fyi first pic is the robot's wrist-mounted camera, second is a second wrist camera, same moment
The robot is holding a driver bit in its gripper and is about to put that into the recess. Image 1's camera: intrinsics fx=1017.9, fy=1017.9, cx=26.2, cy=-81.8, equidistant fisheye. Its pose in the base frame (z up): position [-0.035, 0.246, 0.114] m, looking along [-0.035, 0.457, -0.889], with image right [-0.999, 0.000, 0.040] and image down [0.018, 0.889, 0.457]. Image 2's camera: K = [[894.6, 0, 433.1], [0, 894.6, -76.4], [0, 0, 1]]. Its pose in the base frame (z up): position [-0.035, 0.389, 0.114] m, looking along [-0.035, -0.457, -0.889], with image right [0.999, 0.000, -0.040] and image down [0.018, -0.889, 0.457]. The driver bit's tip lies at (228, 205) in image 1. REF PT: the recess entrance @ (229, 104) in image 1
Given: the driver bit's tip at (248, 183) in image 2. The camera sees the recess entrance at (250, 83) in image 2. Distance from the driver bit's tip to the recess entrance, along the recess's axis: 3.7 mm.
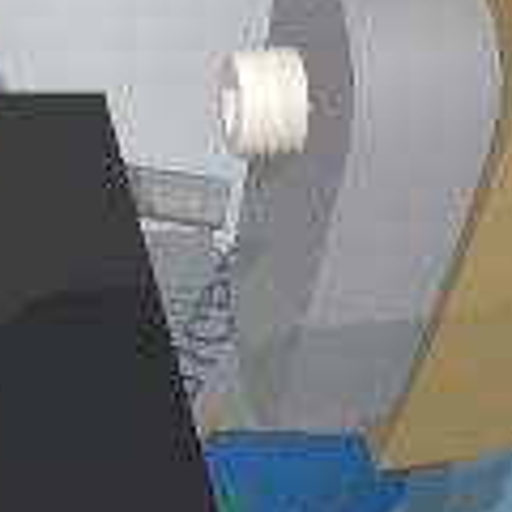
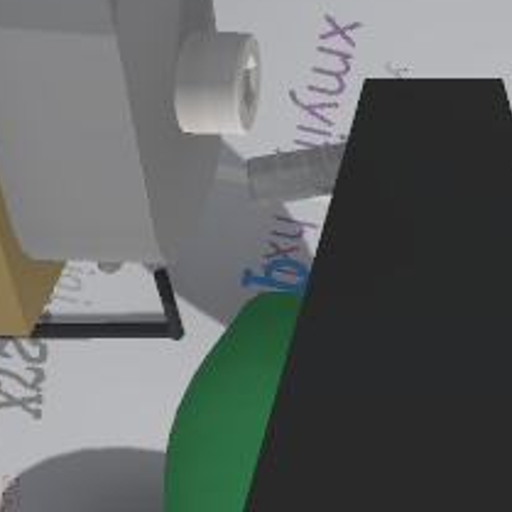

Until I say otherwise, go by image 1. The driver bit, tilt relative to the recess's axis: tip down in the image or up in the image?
down

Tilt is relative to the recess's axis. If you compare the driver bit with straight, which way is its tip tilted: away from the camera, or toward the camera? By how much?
Toward the camera, 13 degrees

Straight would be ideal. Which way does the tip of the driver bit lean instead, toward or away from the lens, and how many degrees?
Toward the lens, 13°

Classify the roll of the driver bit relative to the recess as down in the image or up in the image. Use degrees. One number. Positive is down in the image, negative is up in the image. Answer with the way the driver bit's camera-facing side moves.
0

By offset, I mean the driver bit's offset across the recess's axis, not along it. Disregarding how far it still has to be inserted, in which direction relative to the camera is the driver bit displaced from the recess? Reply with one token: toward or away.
toward

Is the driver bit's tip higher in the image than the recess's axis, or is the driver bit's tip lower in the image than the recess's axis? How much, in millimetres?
11.1 mm lower

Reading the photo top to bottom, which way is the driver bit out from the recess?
Toward the bottom
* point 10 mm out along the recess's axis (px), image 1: (144, 108)
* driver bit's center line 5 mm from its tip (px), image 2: (293, 175)
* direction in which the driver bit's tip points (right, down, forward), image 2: [-0.97, 0.11, -0.24]
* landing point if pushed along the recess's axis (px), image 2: (215, 182)
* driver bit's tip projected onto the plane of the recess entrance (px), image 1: (263, 203)

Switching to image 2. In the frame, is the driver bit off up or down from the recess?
down

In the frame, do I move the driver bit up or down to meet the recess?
up
